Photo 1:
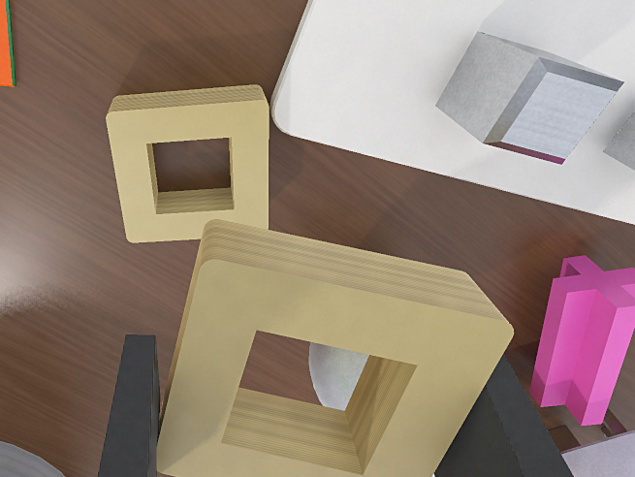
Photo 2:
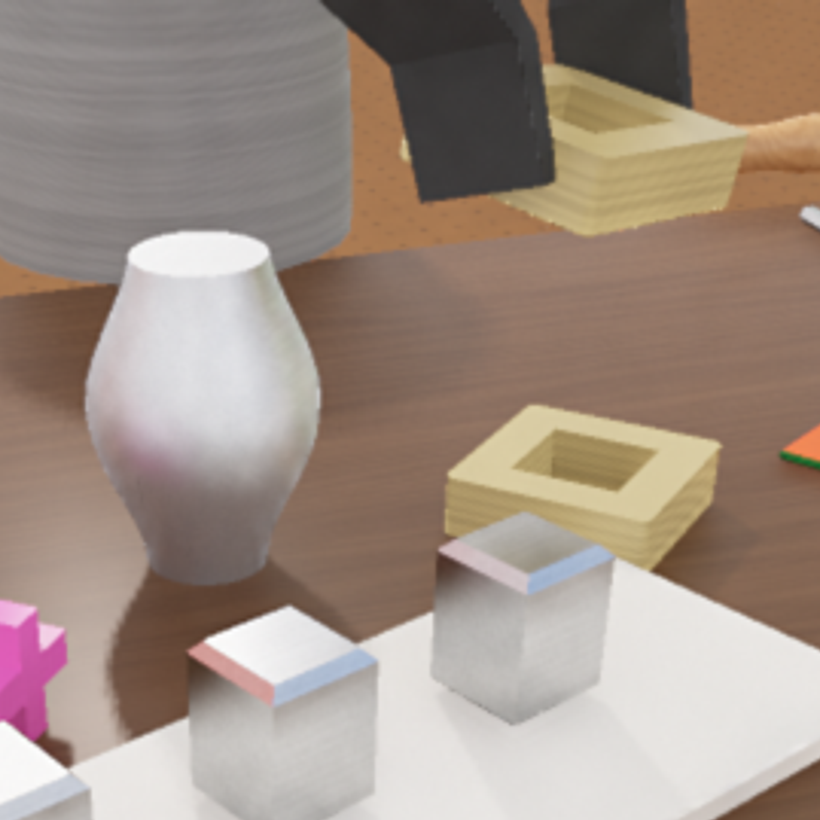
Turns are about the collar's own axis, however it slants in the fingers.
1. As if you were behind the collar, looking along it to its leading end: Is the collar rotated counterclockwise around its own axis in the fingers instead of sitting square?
No
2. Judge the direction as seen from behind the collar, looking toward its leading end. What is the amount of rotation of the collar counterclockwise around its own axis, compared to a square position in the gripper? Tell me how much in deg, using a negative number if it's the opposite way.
-10
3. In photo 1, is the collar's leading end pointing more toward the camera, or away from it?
Away
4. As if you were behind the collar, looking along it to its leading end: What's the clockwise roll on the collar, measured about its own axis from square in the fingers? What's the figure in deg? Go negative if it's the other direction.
10
